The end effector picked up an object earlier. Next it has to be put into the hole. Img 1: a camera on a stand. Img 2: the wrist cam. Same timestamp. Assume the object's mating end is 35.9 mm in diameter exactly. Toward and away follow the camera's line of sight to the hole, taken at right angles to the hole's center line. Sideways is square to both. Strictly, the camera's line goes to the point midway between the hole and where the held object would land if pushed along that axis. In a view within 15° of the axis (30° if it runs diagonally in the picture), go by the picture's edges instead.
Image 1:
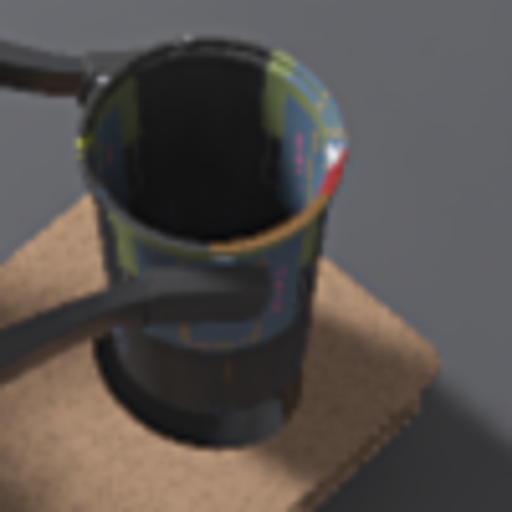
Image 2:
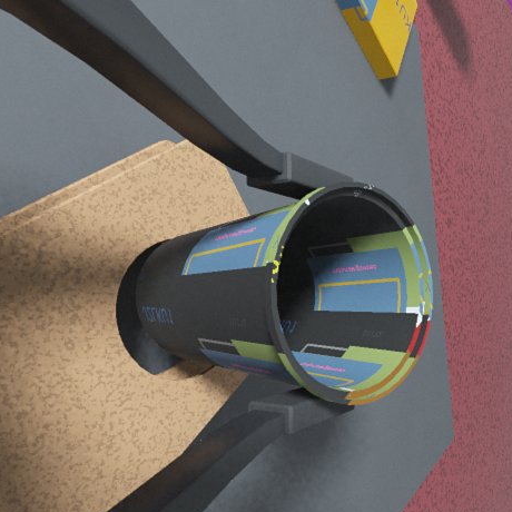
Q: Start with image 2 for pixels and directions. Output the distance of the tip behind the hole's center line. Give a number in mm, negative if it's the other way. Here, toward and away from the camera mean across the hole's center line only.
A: 2.3
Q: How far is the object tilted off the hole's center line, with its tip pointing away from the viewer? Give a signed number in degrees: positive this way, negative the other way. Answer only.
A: 13
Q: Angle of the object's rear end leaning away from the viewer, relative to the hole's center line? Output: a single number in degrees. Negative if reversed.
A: -13
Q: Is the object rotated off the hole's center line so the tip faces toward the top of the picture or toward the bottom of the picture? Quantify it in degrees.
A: 0 deg
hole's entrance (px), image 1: [197, 359]
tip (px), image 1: [210, 330]
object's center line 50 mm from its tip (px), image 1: [209, 184]
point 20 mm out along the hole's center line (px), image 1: [222, 301]
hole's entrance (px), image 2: [187, 309]
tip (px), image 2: [205, 296]
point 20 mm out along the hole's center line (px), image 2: [241, 309]
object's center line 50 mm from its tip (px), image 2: [323, 294]
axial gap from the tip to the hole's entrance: 4.3 mm
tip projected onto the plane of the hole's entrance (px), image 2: [194, 296]
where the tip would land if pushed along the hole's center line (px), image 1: [205, 342]
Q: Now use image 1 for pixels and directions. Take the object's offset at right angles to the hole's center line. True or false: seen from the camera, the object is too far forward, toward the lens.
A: False
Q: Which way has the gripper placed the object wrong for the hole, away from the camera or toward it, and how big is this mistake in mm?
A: Away from the camera, 4.3 mm.
